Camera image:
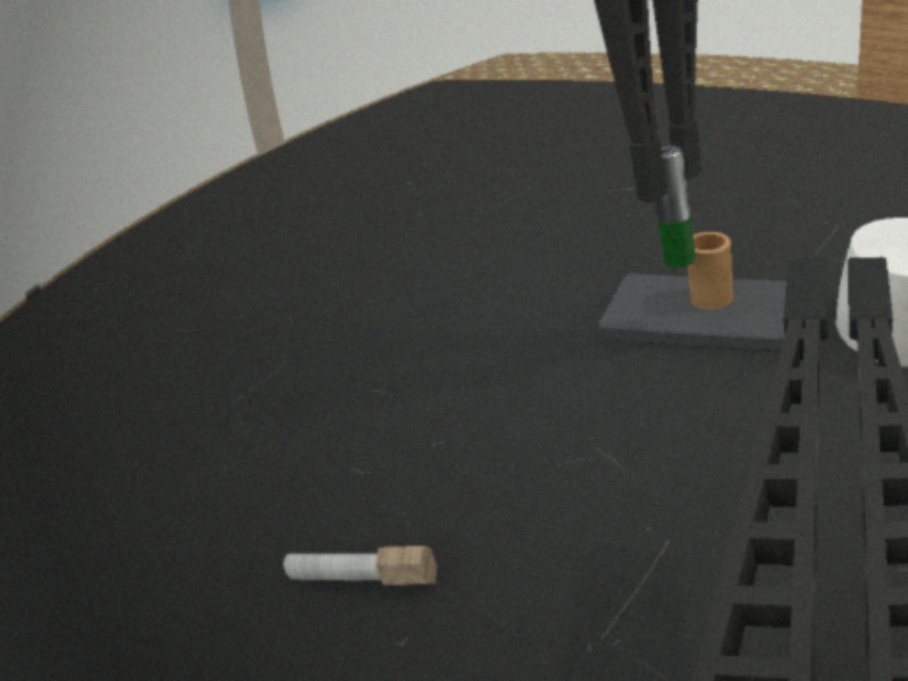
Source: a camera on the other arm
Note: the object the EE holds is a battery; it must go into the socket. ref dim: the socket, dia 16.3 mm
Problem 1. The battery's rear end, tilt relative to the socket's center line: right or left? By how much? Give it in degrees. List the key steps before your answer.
Lower end at (680, 260)
50 mm back along its center line: (664, 151)
If it were straight, that would be at (671, 151)
The difference has a component of 7.7 px left
At about 2.47 px/mm, that's 7.7 / 2.47 = 3.1 mm
Its rear end leans asin(3.1 / 50) = 4° that way, so its lower end points right
Answer: Left, 4°
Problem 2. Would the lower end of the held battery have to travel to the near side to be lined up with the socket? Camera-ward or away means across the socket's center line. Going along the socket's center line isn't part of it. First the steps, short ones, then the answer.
Lower end at (680, 260), socket at (708, 241)
Gap along the axis ≈ 1.7 mm
Pushed straight in, it lands at (680, 264)
Its miss has a component of 20.0 px to the near side
Scale that way ≈ 1.07 px/mm
Offset = 20.0 / 1.07 = 18.7 mm
Answer: No
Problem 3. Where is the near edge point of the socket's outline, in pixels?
(709, 250)
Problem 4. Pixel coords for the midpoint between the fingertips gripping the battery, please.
(671, 185)
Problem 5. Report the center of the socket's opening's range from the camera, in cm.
28.1 cm
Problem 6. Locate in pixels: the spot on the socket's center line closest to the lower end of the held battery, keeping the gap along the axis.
(707, 238)
